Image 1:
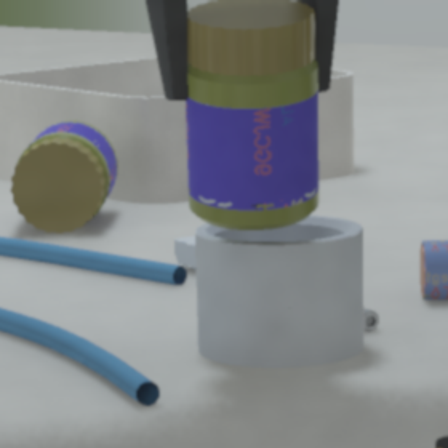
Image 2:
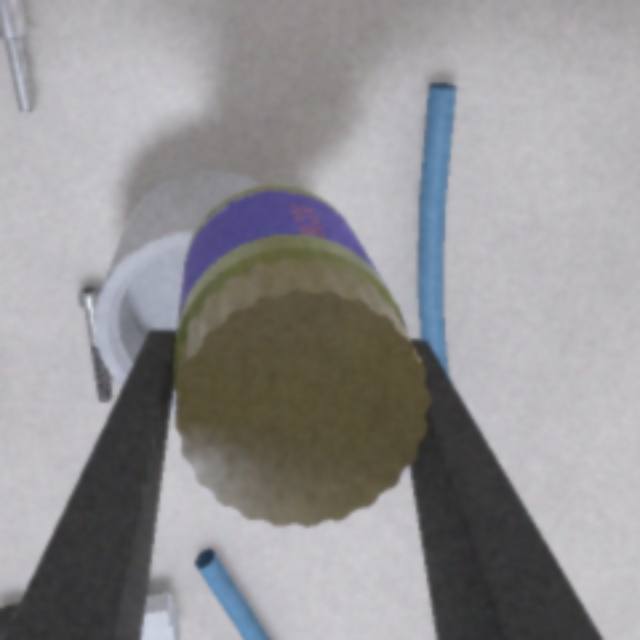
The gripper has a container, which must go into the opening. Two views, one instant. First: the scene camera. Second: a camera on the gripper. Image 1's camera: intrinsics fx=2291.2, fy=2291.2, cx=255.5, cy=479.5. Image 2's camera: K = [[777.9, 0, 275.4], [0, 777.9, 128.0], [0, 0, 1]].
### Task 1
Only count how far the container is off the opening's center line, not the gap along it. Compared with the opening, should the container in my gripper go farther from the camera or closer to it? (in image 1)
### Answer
It should go farther from the camera.

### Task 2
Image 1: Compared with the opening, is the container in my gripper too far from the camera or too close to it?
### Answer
It's too close to the camera.

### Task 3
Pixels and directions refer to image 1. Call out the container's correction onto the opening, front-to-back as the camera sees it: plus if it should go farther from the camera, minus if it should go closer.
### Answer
+23.5 mm

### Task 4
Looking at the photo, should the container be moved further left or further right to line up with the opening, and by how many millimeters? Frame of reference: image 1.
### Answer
Further right, 6.7 mm

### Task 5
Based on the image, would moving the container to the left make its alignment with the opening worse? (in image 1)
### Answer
Yes

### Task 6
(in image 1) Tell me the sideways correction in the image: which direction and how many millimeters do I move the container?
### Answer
Right, 6.7 mm

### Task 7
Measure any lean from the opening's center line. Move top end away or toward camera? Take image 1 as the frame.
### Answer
away

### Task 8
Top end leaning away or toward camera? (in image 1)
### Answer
toward
